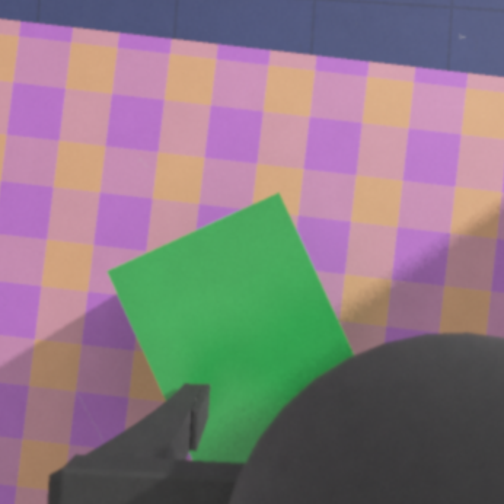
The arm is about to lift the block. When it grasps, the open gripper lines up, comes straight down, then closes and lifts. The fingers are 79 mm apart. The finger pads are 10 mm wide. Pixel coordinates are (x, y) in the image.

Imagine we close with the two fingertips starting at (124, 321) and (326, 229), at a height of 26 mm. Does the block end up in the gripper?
Yes
